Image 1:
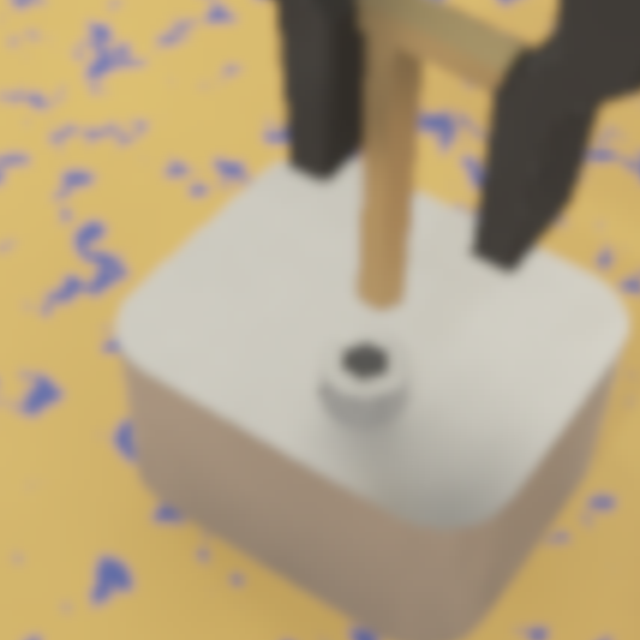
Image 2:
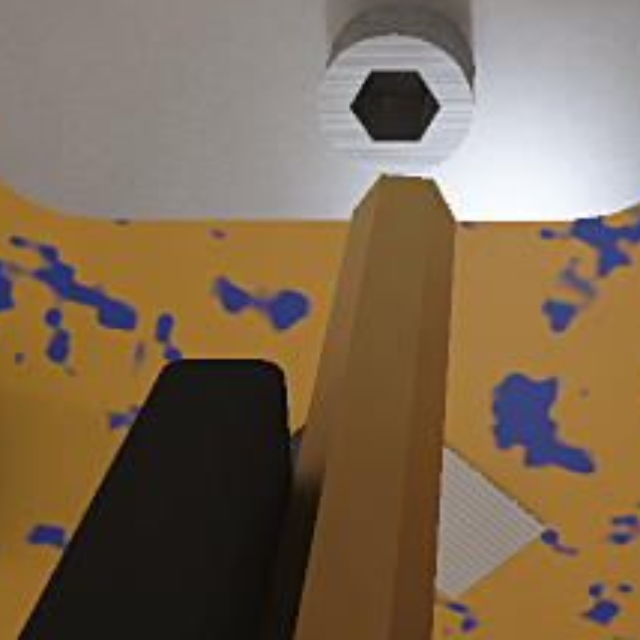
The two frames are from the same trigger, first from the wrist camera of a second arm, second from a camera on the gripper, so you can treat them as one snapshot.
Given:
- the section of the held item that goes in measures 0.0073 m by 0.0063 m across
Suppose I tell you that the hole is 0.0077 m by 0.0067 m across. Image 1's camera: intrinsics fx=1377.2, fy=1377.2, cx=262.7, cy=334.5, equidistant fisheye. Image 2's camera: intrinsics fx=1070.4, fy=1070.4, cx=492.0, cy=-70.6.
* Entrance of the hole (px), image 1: [365, 360]
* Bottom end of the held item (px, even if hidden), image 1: [381, 294]
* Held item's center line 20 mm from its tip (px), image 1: [388, 184]
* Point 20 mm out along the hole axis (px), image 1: [371, 263]
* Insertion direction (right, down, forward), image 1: [0.02, 0.66, 0.75]
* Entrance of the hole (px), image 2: [395, 106]
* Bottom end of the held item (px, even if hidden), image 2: [405, 211]
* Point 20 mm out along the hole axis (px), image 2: [369, 246]
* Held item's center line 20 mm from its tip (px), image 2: [375, 423]
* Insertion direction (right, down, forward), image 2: [0.00, -0.31, 0.95]
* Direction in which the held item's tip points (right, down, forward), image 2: [0.00, -0.31, 0.95]
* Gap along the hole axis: 15.4 mm
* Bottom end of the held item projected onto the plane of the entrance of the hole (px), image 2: [419, 110]
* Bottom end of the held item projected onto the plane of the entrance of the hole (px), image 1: [375, 368]

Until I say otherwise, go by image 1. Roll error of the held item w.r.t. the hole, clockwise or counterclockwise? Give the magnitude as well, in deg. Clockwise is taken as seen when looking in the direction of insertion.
Clockwise, 5°

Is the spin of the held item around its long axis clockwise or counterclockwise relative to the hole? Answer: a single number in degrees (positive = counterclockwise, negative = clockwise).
-5

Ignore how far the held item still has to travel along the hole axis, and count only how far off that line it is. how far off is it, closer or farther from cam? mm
closer, 1.3 mm

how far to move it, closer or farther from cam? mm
farther, 1.3 mm

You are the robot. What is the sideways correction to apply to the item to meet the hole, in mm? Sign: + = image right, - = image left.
-1.6 mm

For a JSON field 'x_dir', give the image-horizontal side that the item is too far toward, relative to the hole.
right
